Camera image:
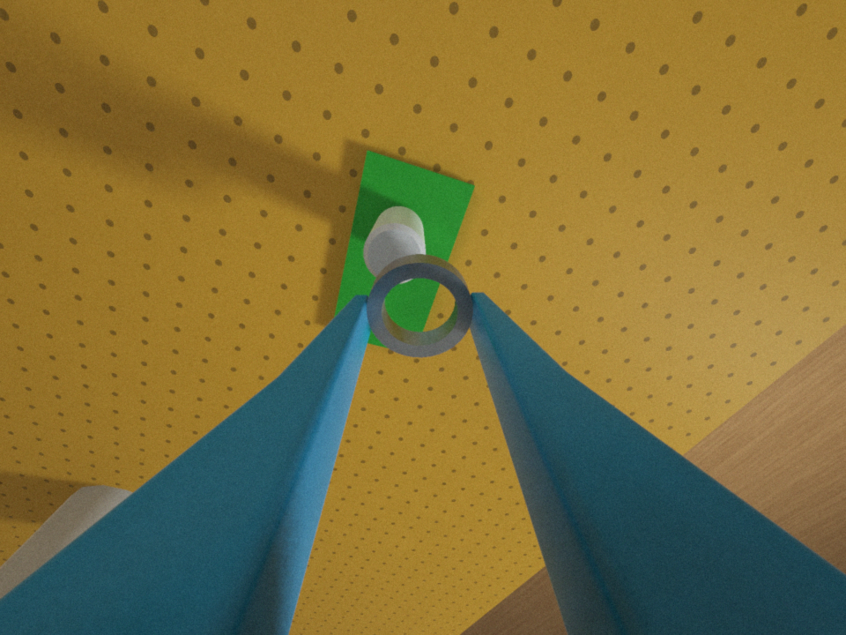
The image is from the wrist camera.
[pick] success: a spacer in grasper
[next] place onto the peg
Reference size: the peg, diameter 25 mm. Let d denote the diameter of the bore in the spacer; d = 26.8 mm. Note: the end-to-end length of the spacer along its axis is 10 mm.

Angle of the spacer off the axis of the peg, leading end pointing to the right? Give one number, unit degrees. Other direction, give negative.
1
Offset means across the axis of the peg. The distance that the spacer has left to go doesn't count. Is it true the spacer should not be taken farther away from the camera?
Yes
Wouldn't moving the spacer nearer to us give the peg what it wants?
Yes
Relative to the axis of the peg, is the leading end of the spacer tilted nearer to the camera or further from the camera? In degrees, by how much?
0°
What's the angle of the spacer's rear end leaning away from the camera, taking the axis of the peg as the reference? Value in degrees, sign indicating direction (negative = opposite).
0
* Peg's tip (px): [394, 256]
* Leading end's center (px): [419, 301]
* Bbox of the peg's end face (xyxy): [367, 229, 420, 281]
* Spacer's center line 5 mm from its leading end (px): [419, 307]
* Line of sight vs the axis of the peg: 18°
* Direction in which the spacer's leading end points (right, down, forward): [0.01, -0.47, 0.88]
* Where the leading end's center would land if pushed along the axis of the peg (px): [419, 288]
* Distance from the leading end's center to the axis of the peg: 17.0 mm
